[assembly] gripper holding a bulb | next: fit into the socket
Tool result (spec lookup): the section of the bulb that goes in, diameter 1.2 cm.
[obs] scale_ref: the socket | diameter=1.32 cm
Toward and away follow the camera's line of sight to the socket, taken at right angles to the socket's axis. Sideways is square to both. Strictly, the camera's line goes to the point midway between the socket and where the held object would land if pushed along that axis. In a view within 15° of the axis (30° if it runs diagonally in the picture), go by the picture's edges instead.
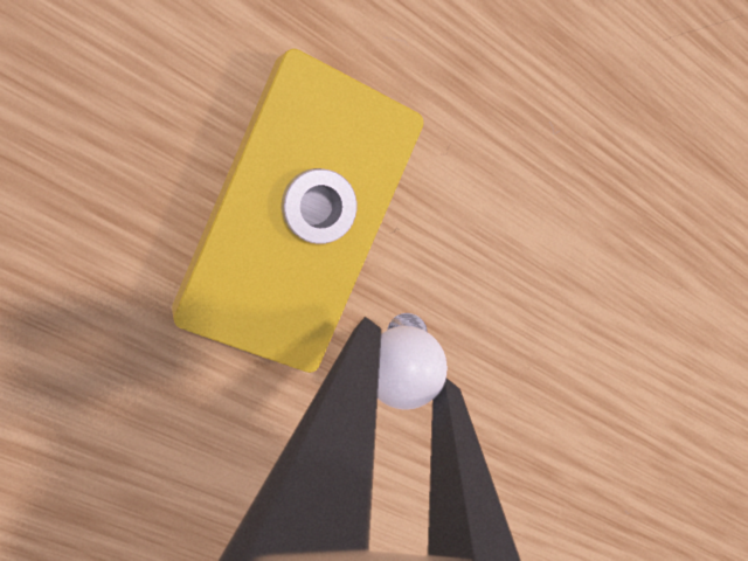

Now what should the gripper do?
Swing the bulb's tail end 17 degrees up in the image and 15 degrees away from the camera, pivoting on its leading end. Move the bulb 20.4 mm up in the image and 36.0 mm toward the camera. Then push it straight in.
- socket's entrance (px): [321, 206]
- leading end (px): [407, 330]
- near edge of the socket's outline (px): [302, 196]
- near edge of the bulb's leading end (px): [390, 320]
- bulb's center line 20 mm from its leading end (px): [405, 358]
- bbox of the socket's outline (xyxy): [299, 184, 342, 228]
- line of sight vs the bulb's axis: 22 degrees

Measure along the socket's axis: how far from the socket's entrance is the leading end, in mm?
Can't tell exactly from nearly end-on: probably 2 to 24 mm. A side view would help.
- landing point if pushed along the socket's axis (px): [387, 317]
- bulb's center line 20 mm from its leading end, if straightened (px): [433, 348]
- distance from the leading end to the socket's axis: 41.4 mm
